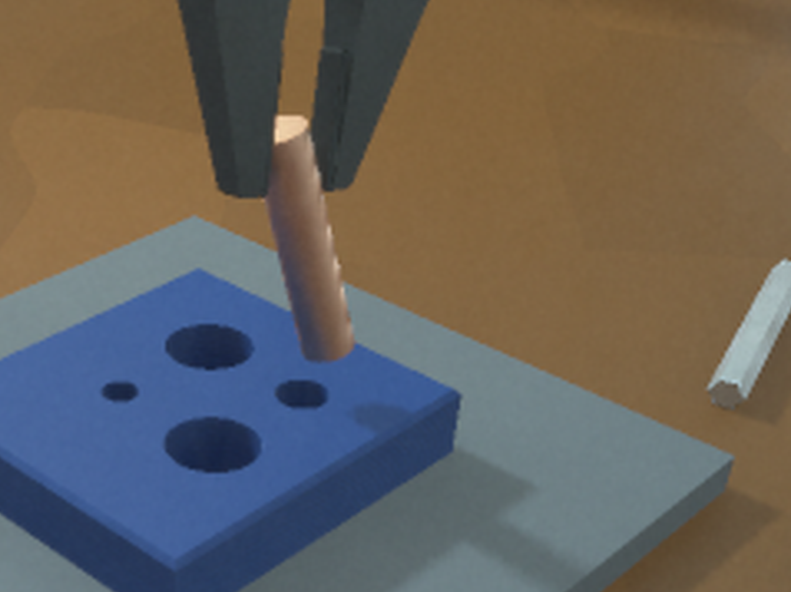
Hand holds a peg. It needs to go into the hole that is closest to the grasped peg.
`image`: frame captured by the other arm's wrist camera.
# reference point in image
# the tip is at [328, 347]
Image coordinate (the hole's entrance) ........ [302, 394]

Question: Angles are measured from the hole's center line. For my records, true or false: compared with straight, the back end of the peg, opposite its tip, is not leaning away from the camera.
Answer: True
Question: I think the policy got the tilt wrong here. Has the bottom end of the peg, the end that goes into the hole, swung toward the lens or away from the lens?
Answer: away
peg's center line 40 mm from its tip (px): [284, 158]
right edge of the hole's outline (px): [330, 396]
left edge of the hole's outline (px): [274, 391]
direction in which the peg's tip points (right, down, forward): [0.27, 0.76, 0.59]
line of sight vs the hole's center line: 58°
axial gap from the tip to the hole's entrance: 10.3 mm
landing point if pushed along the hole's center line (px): [323, 392]
